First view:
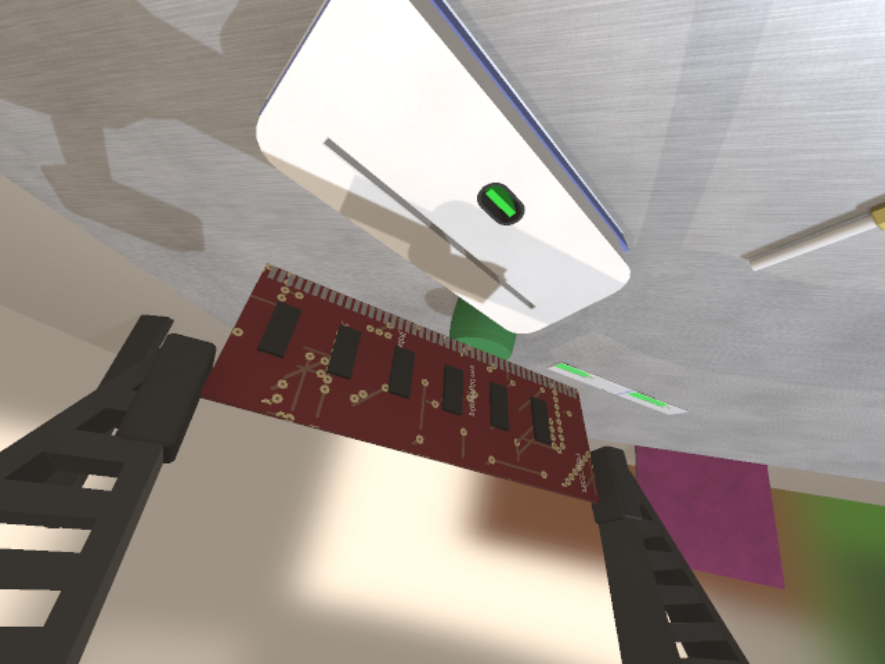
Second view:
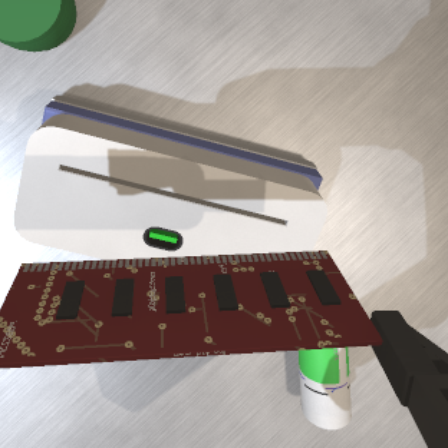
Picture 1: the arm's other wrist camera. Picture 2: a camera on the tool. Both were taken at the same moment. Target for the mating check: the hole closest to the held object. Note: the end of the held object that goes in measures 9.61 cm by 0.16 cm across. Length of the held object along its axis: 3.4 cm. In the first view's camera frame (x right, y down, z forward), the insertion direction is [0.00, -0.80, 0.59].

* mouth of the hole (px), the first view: (451,242)
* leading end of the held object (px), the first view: (446,337)
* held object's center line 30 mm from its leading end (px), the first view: (440,441)
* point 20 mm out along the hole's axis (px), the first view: (452,286)
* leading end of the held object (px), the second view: (179,258)
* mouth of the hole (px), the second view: (176,196)
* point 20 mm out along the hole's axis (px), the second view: (174,223)
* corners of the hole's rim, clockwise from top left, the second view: (65,166), (283,220), (281,224), (64,171)
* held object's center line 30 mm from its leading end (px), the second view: (185,339)
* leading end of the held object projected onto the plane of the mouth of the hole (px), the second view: (180,195)
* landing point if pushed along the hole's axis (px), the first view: (446,240)
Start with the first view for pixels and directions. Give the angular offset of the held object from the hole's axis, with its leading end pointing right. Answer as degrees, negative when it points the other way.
3
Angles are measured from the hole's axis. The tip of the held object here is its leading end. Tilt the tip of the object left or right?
Left
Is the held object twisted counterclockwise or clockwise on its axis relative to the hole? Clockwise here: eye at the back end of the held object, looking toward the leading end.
counterclockwise
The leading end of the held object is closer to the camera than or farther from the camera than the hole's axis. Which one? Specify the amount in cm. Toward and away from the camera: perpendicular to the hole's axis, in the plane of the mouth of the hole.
closer, 0.07 cm
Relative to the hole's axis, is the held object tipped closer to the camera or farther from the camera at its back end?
closer
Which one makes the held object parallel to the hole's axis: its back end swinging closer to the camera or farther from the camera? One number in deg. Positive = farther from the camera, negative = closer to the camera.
3
